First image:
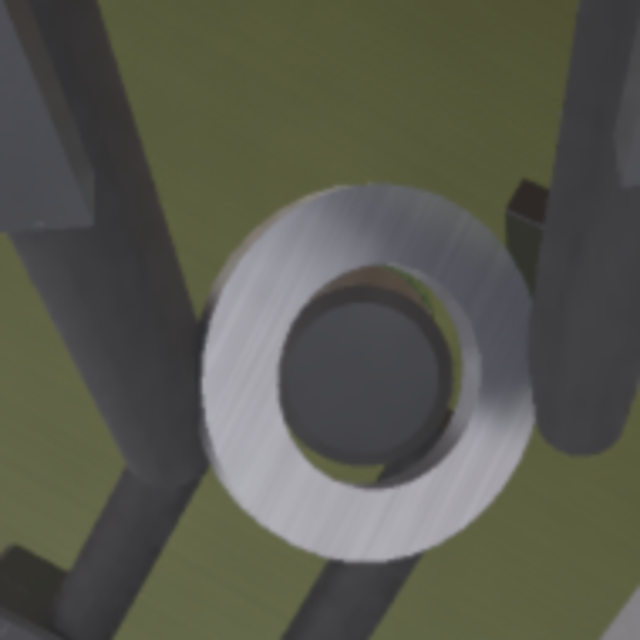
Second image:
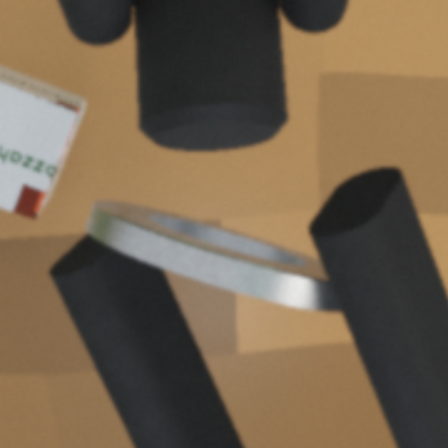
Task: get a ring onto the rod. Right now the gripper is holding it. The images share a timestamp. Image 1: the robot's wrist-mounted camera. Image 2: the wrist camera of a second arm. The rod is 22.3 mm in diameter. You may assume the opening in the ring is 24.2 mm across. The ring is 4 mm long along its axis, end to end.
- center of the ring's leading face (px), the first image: (366, 375)
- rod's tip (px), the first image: (363, 379)
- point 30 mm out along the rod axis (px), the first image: (364, 419)
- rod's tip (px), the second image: (214, 137)
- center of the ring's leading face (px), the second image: (227, 239)
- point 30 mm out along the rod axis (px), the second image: (226, 345)
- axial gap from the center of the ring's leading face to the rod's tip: 14.9 mm
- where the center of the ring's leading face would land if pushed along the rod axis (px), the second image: (221, 140)
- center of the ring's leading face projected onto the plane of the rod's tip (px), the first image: (365, 359)
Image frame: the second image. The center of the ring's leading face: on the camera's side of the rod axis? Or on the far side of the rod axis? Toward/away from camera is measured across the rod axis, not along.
far side
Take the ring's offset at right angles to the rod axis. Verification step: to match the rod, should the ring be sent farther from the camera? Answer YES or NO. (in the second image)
NO
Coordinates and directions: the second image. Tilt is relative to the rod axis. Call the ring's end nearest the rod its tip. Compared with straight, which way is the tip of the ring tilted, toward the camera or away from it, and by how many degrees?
Toward the camera, 13.5°
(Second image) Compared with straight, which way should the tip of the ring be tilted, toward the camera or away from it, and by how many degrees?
Away from the camera, 13.5°
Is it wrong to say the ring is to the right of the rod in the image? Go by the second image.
No
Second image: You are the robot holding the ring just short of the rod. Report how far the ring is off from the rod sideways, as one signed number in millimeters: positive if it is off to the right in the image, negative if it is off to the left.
+1.0 mm
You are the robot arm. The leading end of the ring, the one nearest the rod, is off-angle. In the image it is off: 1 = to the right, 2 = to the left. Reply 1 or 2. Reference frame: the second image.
1
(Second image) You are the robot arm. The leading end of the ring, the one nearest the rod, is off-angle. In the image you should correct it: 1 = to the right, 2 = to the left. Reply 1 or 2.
2
